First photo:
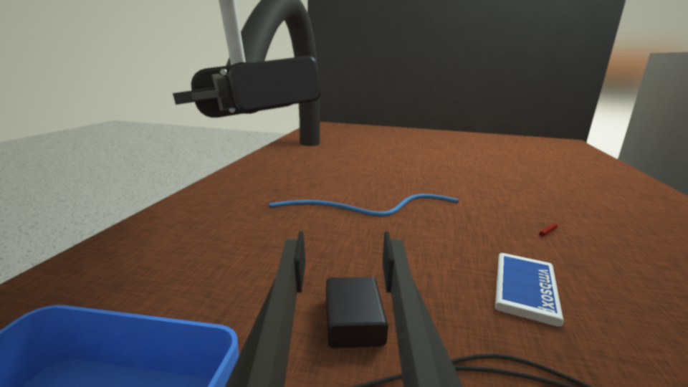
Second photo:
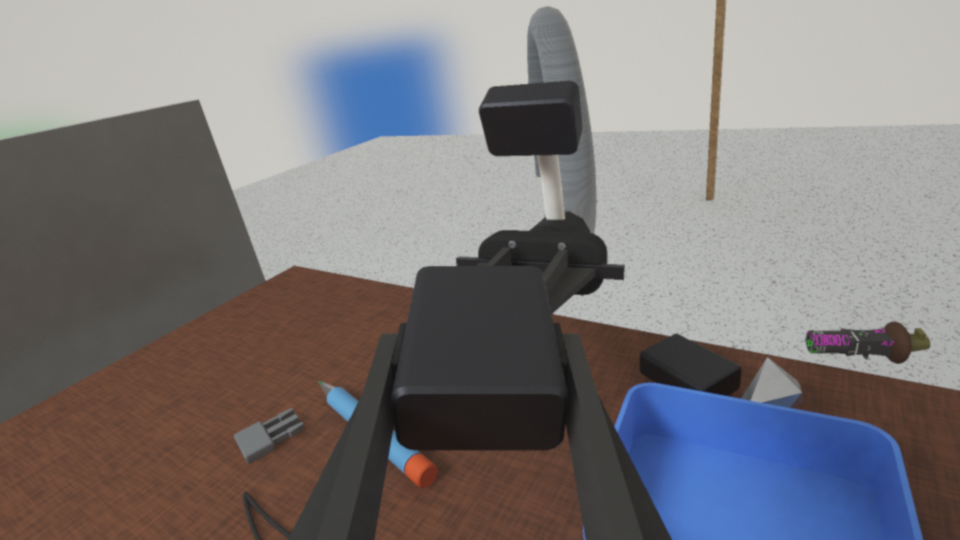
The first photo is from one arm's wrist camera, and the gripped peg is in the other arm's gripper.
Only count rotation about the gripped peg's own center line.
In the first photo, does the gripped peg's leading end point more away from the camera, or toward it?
toward

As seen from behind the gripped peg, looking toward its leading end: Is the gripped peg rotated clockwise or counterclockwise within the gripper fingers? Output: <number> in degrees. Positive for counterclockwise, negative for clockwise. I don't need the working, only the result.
0.0
